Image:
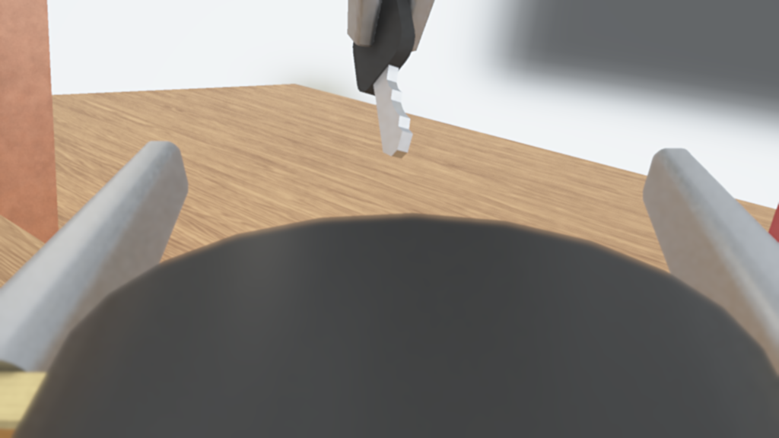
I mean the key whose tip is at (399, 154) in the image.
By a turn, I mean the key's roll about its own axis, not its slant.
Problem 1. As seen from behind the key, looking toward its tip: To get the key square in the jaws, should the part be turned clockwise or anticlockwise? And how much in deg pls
14° clockwise
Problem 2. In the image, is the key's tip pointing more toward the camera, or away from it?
toward
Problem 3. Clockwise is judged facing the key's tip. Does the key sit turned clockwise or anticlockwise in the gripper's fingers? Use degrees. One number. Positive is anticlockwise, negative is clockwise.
-14
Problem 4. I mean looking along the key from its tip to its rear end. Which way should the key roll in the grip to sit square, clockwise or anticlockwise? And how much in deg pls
14° anticlockwise
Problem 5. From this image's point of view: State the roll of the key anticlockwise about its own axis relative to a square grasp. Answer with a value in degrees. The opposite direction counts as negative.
-14
